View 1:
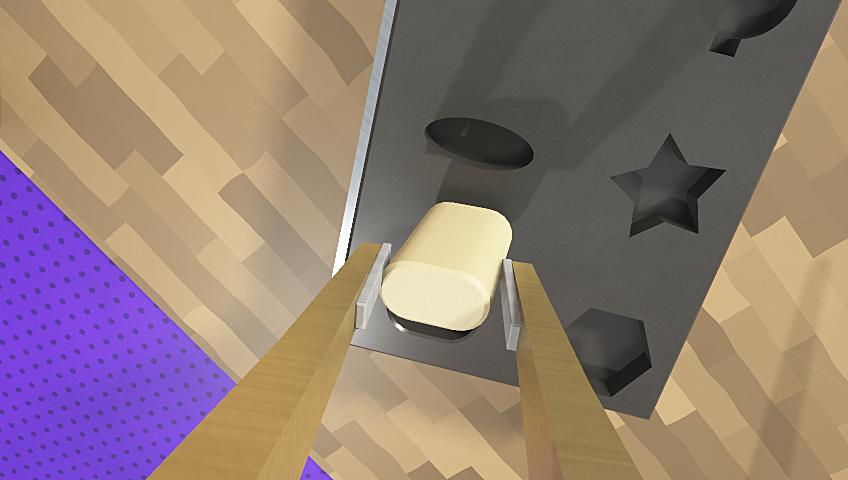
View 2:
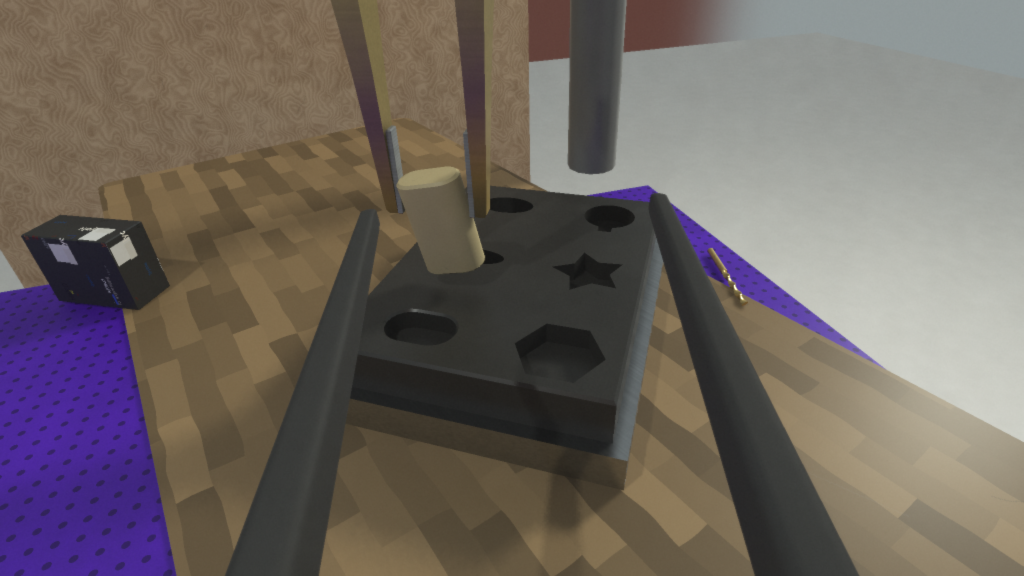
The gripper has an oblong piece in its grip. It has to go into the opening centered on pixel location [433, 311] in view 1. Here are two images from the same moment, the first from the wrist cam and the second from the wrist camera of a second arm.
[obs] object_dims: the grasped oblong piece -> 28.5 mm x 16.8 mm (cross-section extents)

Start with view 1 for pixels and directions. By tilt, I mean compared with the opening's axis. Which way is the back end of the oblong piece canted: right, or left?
It's canted left.
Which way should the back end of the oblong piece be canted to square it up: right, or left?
It should be canted right.
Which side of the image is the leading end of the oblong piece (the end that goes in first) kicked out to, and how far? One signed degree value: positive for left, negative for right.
-10°
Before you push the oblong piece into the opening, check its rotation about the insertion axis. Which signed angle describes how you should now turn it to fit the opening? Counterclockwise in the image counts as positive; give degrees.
-7°
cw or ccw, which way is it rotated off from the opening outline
ccw
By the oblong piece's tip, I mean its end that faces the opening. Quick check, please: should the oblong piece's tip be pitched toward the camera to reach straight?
No
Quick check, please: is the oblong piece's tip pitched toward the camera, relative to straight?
Yes
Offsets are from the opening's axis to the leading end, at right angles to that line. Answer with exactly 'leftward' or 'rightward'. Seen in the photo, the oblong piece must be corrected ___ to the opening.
leftward
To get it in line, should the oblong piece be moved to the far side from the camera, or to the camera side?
To the far side from the camera, 35.8 mm.
